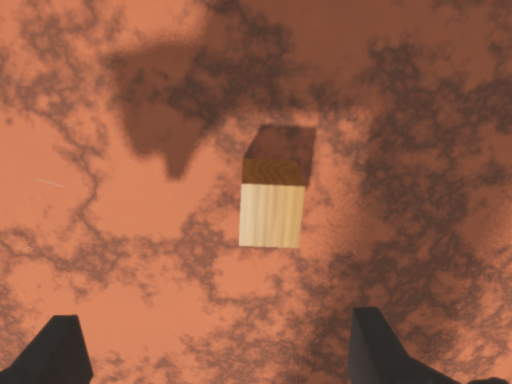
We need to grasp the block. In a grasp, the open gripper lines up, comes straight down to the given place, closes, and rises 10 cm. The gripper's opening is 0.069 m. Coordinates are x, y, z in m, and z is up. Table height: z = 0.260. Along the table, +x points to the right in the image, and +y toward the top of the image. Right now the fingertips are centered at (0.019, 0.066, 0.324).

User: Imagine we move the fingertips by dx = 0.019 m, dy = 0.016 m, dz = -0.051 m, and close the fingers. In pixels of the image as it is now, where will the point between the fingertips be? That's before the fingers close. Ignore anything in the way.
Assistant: (277, 205)

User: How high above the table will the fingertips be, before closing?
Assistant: 0.014 m

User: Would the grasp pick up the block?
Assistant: Yes.
